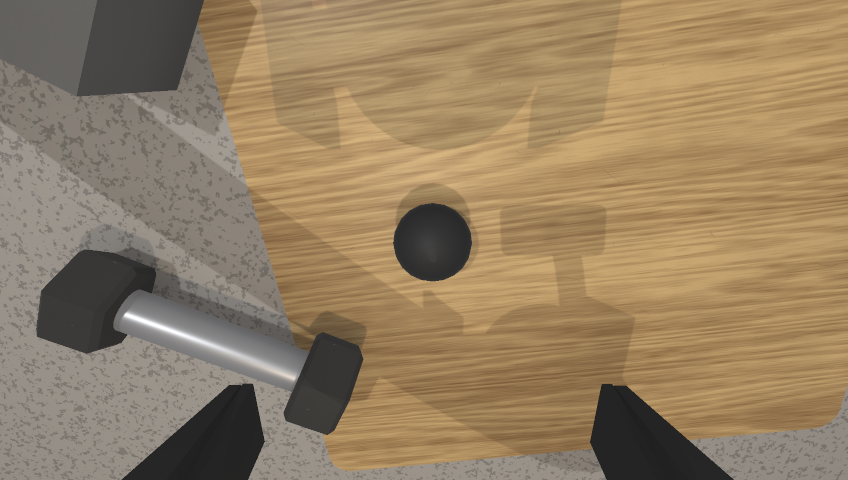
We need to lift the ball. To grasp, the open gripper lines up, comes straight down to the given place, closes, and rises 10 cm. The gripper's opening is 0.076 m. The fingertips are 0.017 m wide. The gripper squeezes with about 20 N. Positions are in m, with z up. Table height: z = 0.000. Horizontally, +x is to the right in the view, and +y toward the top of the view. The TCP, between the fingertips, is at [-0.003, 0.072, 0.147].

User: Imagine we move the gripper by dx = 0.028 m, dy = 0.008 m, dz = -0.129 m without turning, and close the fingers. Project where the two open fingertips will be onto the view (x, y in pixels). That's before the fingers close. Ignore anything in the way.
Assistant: [407, 207] and [556, 207]

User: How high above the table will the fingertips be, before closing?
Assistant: 0.019 m

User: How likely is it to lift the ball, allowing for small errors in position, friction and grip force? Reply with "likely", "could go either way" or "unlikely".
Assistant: unlikely

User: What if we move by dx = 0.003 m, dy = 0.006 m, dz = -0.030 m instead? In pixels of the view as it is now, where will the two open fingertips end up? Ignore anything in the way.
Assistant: [307, 317] and [570, 317]

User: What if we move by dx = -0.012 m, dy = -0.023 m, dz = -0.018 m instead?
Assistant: [254, 425] and [517, 426]

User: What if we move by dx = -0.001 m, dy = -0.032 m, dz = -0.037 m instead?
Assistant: [311, 402] and [535, 402]
